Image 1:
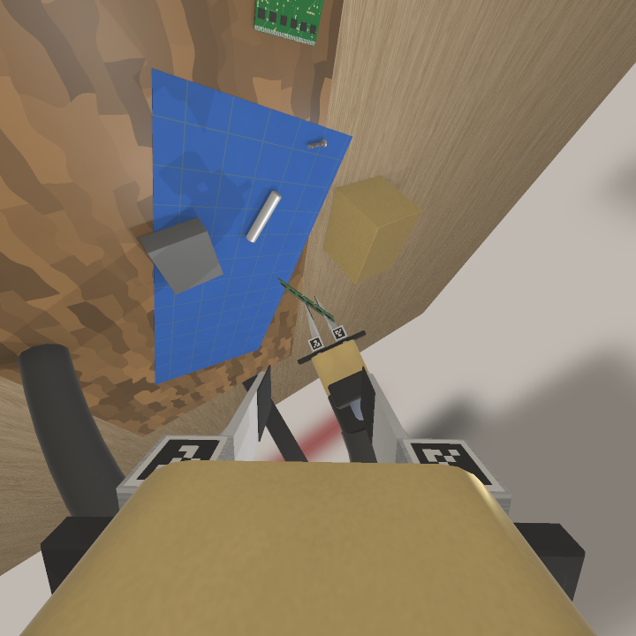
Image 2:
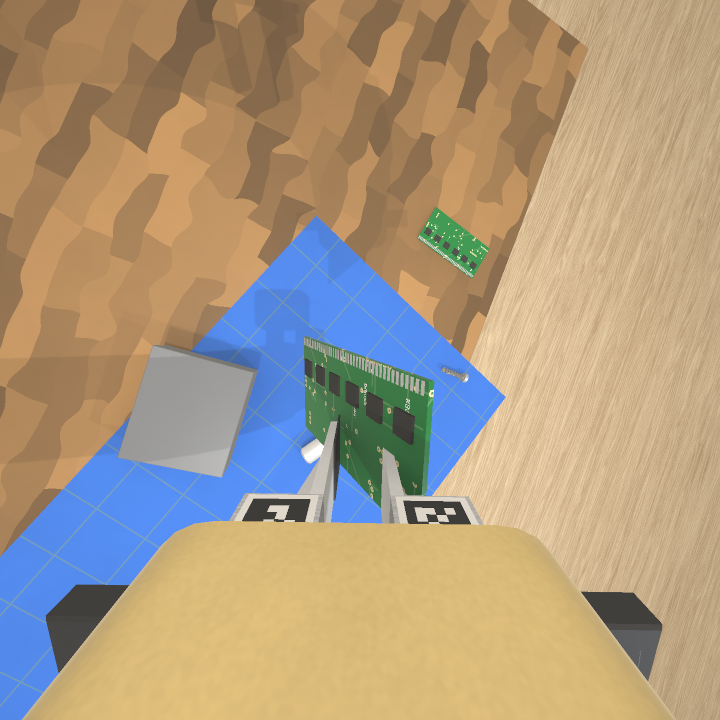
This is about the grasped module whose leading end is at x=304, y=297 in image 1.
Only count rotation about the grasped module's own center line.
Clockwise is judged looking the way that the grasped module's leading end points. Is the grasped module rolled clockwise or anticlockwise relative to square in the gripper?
Clockwise
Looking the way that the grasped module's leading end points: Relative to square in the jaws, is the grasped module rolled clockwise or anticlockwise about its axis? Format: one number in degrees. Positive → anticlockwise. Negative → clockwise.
-30
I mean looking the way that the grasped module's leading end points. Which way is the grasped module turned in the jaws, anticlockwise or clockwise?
Clockwise
